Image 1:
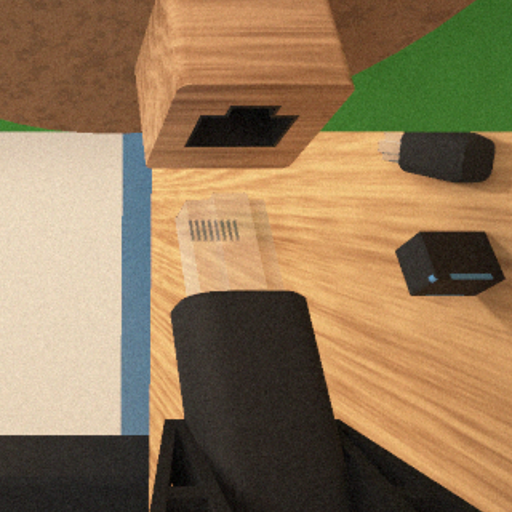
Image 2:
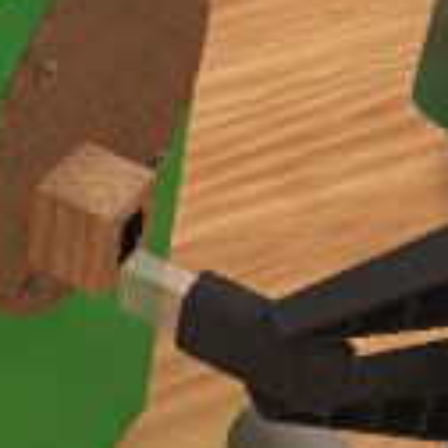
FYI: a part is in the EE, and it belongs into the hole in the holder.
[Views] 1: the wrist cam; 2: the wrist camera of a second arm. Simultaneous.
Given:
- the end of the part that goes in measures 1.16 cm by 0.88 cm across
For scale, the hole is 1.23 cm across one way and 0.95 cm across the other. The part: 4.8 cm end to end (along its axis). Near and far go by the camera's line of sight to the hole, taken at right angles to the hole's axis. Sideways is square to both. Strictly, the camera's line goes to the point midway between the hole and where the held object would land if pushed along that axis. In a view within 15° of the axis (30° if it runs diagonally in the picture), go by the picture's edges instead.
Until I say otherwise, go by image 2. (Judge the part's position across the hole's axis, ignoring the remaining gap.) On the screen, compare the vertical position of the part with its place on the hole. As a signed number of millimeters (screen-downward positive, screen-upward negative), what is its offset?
+8 mm

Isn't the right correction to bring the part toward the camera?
No
